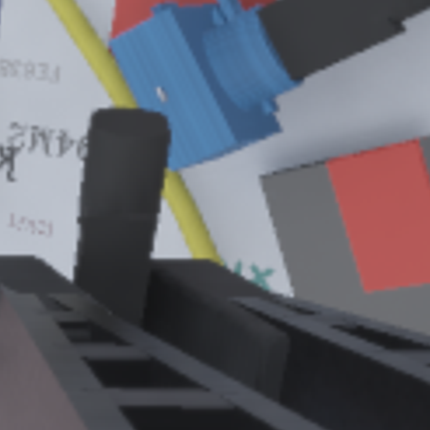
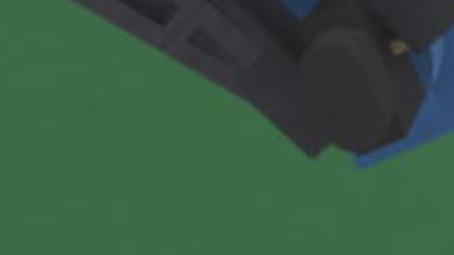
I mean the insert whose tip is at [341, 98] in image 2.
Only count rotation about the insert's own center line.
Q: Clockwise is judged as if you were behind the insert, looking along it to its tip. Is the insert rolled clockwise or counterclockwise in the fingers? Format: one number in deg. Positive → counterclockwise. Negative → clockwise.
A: 21

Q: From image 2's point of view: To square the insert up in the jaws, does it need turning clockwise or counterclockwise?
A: counterclockwise

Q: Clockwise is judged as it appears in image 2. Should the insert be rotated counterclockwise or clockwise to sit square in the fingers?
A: counterclockwise

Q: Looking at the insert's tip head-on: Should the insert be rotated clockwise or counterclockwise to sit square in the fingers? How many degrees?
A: counterclockwise, 21°
